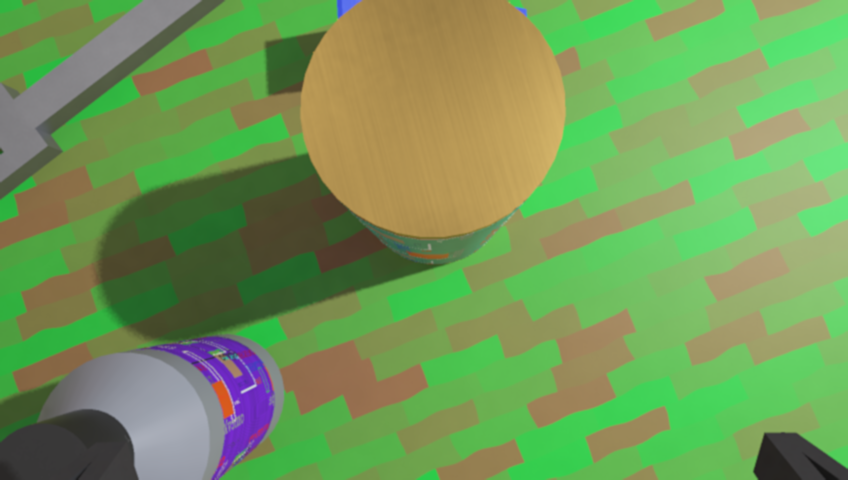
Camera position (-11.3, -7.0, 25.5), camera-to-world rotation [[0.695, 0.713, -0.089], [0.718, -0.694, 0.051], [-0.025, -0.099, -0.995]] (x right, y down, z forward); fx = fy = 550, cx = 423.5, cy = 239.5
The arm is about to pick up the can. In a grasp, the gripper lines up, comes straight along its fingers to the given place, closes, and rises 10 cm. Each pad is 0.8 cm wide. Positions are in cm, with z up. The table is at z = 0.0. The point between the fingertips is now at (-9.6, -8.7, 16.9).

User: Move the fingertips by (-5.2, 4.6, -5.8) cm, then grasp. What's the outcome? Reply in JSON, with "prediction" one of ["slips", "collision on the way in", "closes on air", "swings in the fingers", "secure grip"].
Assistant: {"prediction": "secure grip"}
